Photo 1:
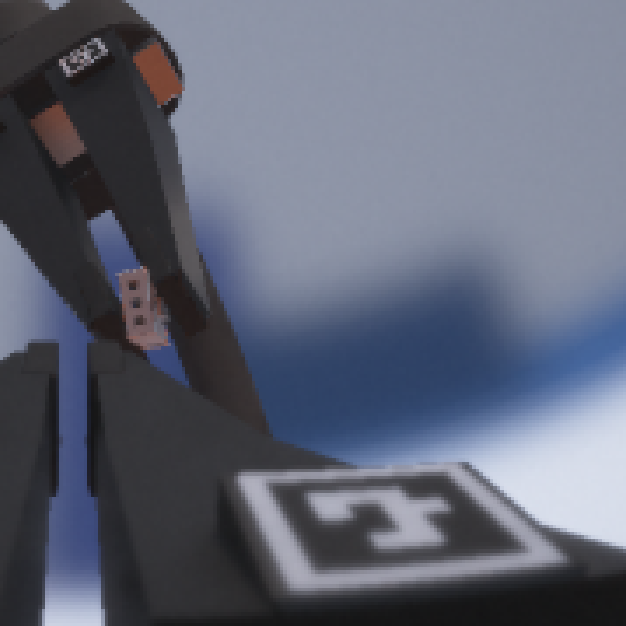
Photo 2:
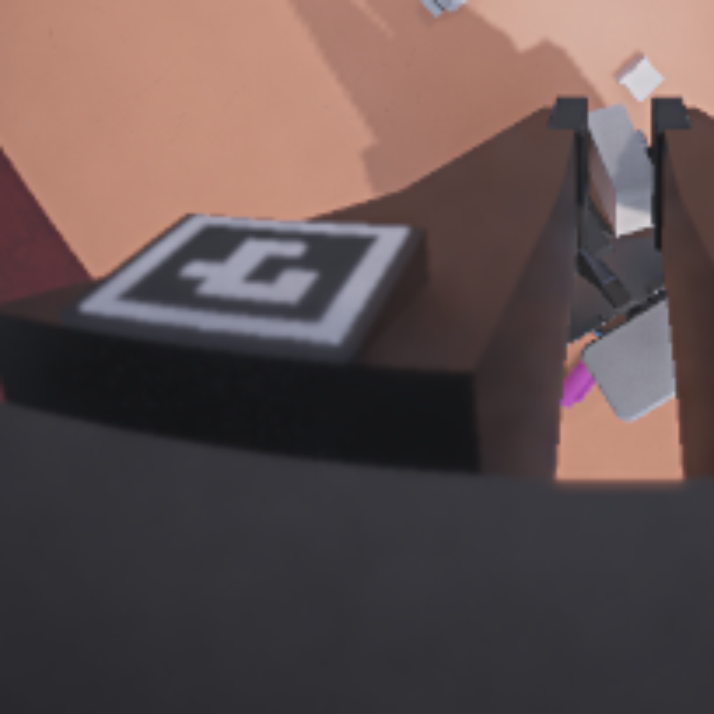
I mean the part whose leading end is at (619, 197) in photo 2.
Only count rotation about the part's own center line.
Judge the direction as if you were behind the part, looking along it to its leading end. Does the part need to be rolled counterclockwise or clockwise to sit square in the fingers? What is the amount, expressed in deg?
clockwise, 20 degrees
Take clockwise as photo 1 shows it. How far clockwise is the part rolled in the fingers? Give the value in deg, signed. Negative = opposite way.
20
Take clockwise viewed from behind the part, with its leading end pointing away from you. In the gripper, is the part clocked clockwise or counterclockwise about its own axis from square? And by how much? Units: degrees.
counterclockwise, 20 degrees
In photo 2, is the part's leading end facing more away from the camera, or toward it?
away
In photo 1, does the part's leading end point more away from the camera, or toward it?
toward
